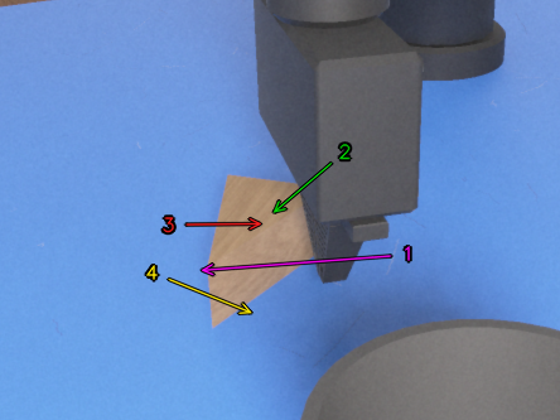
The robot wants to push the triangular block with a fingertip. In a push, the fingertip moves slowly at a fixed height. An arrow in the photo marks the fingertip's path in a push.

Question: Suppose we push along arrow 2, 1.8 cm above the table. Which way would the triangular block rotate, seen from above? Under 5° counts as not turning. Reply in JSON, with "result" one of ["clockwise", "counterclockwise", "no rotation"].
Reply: {"result": "no rotation"}
